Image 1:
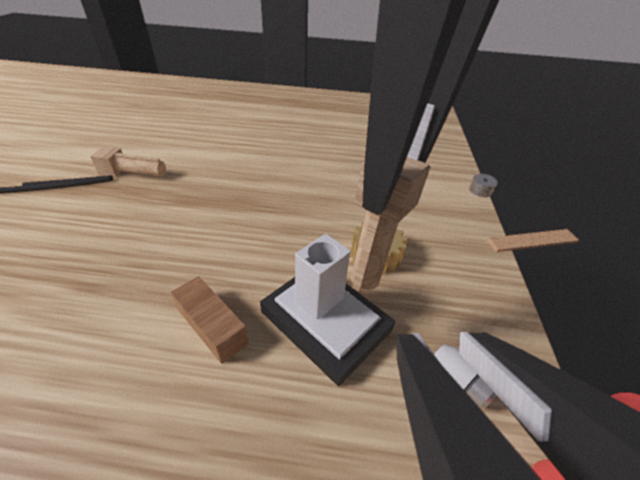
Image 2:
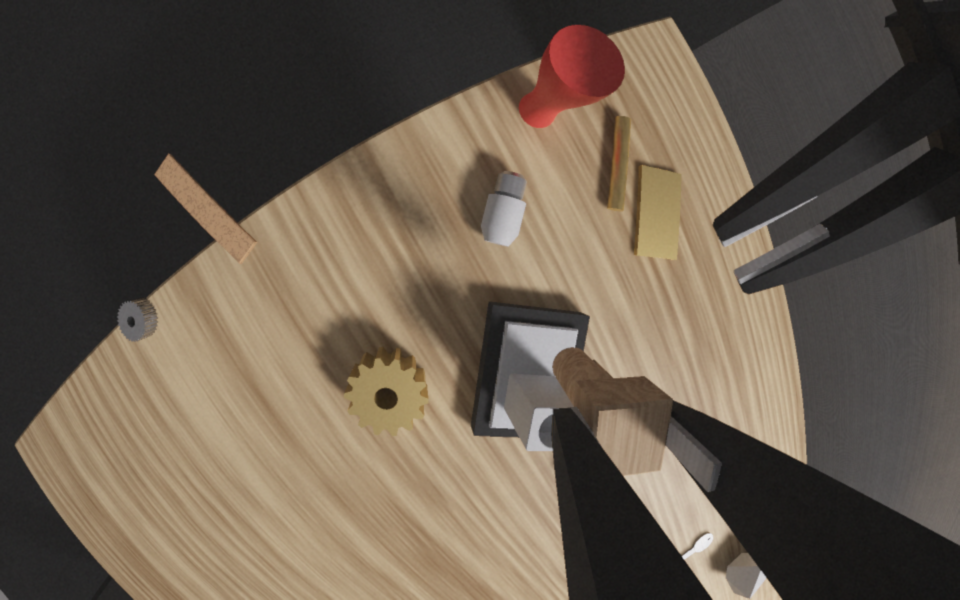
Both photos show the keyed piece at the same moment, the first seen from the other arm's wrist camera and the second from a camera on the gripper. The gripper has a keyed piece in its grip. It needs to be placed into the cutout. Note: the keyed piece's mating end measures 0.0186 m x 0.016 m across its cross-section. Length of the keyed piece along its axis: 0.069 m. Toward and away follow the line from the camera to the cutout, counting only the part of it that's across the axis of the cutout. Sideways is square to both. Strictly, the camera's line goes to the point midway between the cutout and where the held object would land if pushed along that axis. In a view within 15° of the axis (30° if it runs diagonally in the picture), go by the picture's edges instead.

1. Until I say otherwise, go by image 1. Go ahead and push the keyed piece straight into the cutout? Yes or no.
No. Swing the keyed piece's back end 4 deg left and 7 deg toward the camera, pivoting on its leading end. Roll it 9 deg clockwise, as seen from its back end. Move the keyed piece 2.57 cm left and 1.73 cm away from the camera. Then guide it straight in.
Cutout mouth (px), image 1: [323, 252]
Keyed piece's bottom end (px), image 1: [365, 279]
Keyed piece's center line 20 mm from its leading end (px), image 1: [373, 251]
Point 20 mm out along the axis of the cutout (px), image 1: [325, 227]
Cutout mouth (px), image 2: [558, 430]
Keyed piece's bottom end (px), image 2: [570, 365]
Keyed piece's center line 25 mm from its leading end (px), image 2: [587, 386]
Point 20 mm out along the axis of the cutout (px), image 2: [574, 451]
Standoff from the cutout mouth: 0.12 cm
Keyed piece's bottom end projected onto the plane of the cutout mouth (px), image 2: [569, 364]
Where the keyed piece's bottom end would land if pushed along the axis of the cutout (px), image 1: [364, 280]

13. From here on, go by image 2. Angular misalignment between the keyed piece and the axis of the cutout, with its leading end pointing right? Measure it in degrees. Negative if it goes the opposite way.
6
